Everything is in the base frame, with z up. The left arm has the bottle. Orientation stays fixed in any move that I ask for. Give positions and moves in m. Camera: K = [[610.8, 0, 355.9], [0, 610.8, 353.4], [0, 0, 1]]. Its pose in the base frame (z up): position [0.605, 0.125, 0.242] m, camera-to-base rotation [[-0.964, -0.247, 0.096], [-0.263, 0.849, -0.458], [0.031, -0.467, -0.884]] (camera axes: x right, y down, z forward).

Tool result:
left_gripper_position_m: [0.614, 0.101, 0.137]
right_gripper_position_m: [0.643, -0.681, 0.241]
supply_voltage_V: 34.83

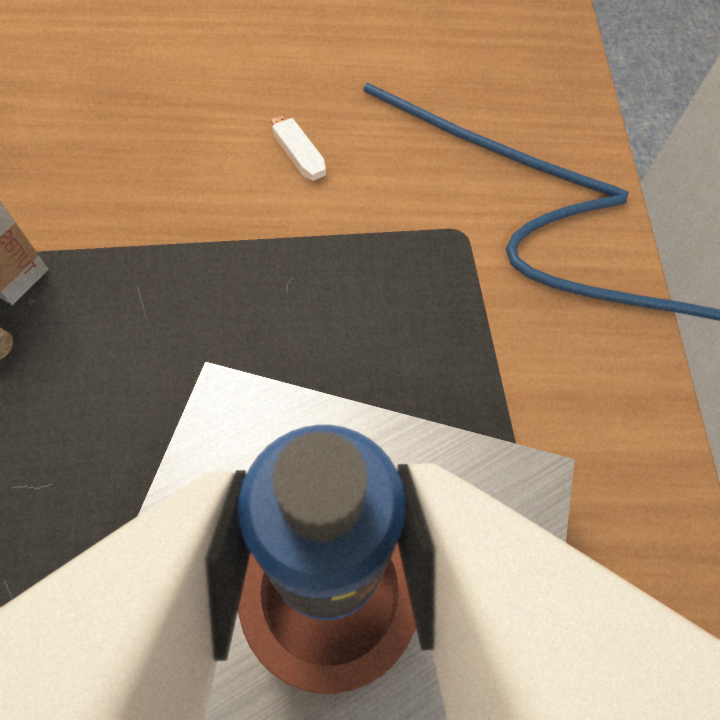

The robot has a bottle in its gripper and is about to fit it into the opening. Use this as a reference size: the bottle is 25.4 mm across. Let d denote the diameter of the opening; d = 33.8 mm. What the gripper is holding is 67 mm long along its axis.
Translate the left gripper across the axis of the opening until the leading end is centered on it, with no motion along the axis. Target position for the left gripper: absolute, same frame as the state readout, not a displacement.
[0.612, 0.105, 0.137]
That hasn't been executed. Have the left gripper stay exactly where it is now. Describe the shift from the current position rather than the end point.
[0.000, 0.000, 0.000]
